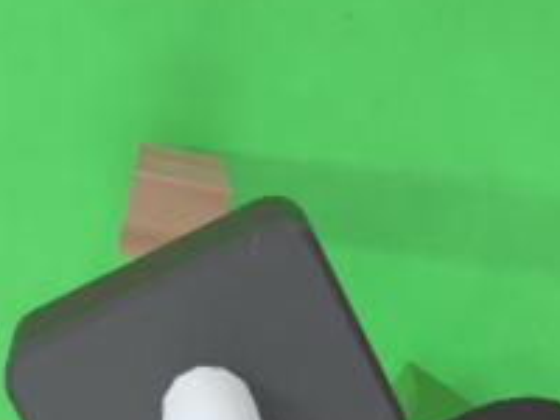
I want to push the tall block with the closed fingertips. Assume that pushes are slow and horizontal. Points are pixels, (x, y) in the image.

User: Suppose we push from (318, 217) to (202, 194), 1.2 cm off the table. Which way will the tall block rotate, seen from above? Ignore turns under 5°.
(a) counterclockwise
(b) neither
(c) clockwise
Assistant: b
